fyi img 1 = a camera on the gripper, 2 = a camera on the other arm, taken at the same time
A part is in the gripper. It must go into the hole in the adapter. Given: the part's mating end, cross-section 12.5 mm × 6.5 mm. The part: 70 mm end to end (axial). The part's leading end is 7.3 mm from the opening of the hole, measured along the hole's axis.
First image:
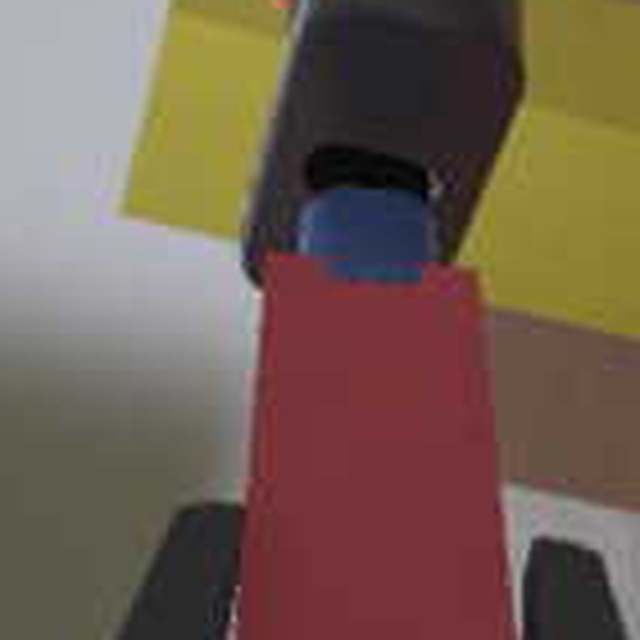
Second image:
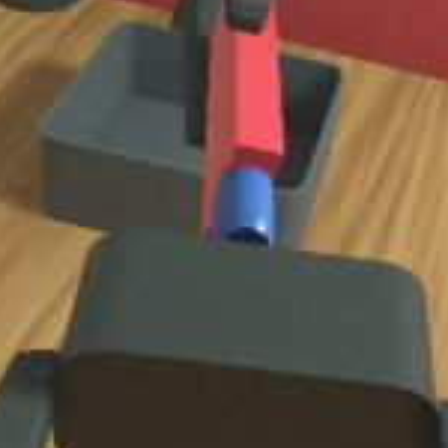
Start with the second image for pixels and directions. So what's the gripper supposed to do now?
Swing the part's tail end 4° right and 3° towards the camera, pivoting on its leading end. Turn it 9° clockwise, as seen from its tail end. Shift the part 2.0 mm right. Then guide it straight in.

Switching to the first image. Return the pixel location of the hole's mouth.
(369, 180)

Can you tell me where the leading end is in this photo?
(368, 212)

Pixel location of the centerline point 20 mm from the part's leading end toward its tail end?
(369, 357)

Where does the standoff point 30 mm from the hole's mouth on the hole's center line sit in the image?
(346, 404)

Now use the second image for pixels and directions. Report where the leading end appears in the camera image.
(240, 259)

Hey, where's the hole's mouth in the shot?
(253, 306)

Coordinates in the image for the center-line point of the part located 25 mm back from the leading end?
(240, 143)

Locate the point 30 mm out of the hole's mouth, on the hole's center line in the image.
(265, 149)

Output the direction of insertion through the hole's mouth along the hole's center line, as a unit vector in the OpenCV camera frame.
[-0.06, 0.63, -0.77]

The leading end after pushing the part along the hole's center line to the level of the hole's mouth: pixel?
(236, 303)

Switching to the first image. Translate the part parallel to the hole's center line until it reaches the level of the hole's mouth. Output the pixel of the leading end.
(373, 164)
